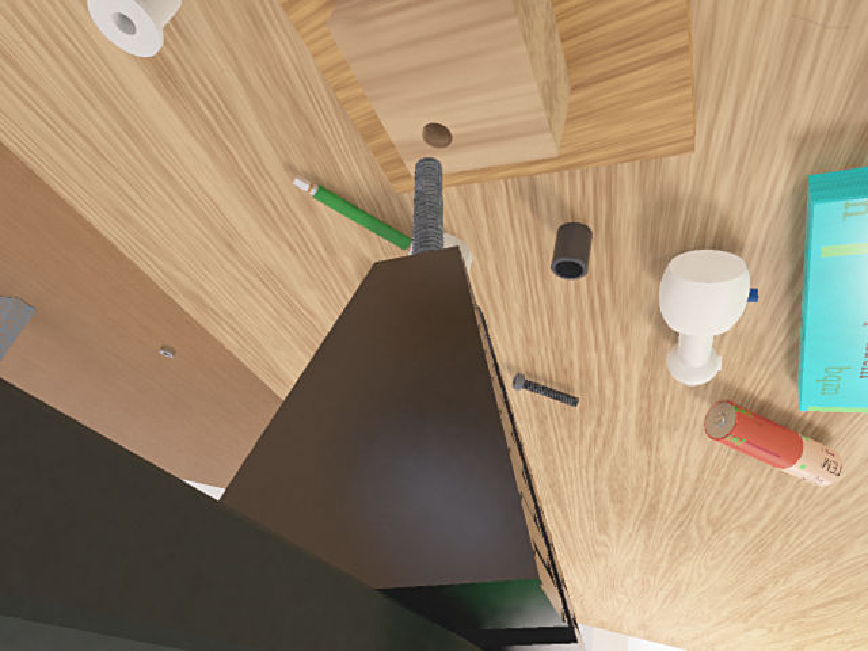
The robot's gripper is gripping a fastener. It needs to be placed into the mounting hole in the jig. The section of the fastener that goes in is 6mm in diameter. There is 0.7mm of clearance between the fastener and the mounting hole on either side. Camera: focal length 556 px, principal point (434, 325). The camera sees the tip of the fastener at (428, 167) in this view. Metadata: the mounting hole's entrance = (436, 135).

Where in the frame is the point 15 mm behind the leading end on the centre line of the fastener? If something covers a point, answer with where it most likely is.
(428, 217)

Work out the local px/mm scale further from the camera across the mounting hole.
3.3

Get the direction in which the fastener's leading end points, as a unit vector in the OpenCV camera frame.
[0.00, -0.81, 0.59]

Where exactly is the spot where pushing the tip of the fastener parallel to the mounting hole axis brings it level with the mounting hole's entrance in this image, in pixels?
(447, 115)

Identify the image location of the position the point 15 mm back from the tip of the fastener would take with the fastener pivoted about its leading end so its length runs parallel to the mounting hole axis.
(409, 221)

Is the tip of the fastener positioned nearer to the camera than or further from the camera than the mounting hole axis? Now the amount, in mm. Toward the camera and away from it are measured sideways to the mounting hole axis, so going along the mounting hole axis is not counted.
7 mm nearer

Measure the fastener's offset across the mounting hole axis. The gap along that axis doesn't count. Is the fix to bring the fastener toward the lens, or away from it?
Away from the lens, 7 mm.

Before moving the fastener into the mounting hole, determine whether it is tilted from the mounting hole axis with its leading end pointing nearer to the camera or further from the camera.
Further

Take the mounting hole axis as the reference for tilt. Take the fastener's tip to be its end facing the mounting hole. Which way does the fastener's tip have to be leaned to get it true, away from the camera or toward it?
Toward

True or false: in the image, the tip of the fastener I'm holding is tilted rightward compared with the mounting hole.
False

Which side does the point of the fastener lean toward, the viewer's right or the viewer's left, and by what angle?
The viewer's left, 12°

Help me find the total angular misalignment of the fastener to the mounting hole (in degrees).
15
